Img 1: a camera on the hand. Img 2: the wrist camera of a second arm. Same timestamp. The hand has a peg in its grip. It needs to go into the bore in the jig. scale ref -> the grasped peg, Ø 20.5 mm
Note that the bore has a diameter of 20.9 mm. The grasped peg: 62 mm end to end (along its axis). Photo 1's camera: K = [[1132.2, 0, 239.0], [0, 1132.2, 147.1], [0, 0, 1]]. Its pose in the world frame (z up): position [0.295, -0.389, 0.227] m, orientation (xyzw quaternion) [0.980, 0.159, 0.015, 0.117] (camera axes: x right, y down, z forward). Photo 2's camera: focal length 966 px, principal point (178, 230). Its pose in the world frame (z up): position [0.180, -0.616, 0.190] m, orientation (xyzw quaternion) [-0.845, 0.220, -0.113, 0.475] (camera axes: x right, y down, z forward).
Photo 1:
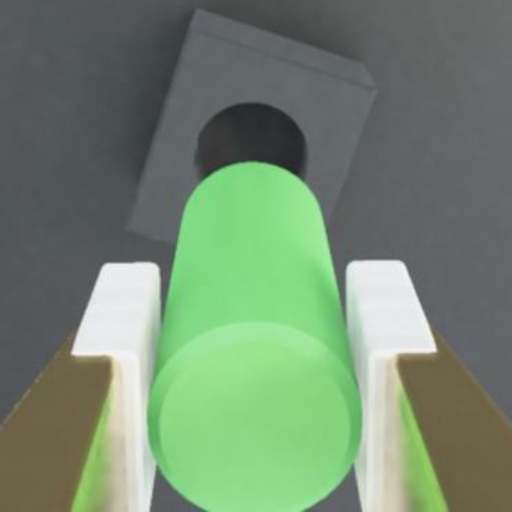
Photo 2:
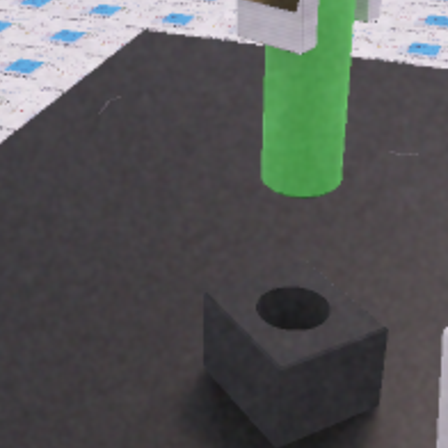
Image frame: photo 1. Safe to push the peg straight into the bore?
Yes. It's lined up and straight, so push it straight in.
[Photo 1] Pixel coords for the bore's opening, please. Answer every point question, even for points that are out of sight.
(251, 158)
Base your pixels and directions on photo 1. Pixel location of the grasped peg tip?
(252, 228)
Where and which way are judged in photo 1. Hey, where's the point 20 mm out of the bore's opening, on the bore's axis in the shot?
(251, 188)
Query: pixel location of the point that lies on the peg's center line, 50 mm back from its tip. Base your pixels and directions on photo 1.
(254, 375)
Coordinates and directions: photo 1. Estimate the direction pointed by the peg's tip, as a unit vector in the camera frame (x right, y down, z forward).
[0.01, -0.24, 0.97]
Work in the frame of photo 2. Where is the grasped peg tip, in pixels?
(300, 181)
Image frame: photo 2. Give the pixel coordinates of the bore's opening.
(293, 308)
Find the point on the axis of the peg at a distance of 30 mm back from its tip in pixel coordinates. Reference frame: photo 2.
(306, 73)
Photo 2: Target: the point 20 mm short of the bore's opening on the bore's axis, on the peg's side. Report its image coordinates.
(296, 248)
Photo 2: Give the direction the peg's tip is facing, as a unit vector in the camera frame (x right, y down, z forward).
[0.02, 0.85, 0.52]
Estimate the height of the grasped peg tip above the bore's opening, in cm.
4.1 cm
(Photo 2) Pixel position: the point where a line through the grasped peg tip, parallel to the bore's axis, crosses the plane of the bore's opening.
(293, 308)
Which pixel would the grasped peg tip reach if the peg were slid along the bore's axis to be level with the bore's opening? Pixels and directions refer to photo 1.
(251, 159)
